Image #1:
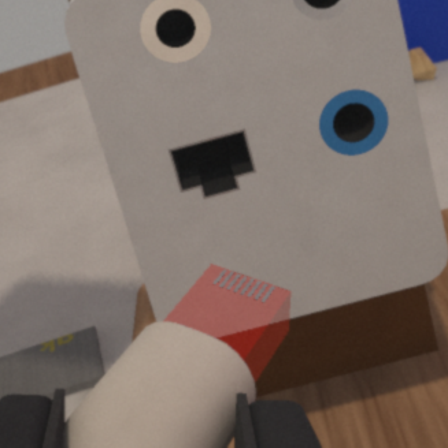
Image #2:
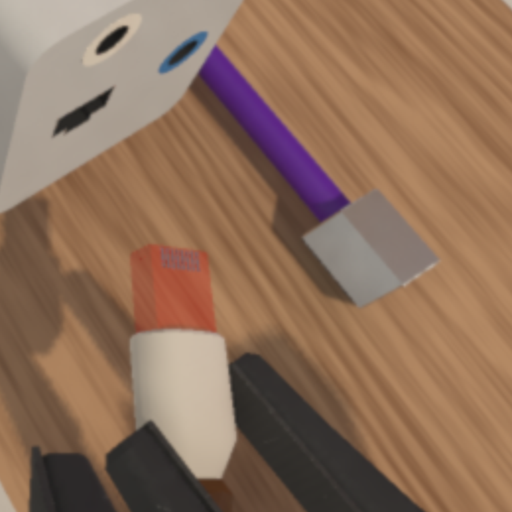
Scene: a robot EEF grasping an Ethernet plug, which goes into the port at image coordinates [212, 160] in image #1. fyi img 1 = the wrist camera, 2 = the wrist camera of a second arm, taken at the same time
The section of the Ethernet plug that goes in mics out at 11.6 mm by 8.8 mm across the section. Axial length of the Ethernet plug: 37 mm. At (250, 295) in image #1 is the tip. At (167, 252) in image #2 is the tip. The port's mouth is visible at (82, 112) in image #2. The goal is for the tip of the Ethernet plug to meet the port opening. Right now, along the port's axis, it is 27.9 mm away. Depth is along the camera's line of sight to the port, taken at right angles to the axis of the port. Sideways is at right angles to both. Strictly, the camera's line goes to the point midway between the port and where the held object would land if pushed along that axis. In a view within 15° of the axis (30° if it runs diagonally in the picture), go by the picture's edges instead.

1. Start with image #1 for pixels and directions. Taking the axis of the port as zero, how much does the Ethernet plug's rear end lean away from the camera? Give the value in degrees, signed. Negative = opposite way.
1
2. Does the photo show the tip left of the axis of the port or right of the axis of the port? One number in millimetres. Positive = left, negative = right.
-0.3
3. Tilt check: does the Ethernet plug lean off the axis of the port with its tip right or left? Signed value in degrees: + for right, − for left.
34
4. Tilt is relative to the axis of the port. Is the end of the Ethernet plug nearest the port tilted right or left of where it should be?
right
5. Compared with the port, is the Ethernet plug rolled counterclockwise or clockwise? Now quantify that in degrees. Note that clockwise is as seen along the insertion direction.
17° clockwise
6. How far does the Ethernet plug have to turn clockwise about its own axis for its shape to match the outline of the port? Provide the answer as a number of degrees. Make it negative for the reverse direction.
-17
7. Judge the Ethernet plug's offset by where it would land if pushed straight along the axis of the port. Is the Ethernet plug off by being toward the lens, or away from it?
Away from the lens, 9.1 mm.
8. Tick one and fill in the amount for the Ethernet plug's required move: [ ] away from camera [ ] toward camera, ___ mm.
Toward camera, 9.1 mm
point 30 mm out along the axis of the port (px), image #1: (234, 244)
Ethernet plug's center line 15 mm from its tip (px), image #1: (197, 366)
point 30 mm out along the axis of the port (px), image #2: (191, 246)
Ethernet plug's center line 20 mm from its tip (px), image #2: (179, 366)
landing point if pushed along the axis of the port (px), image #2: (74, 134)
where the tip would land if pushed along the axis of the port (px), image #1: (227, 210)
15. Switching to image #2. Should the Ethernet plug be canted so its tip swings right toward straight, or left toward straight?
Left
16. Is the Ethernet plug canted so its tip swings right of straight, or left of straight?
Right
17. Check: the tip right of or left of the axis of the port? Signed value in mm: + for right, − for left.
-3.7
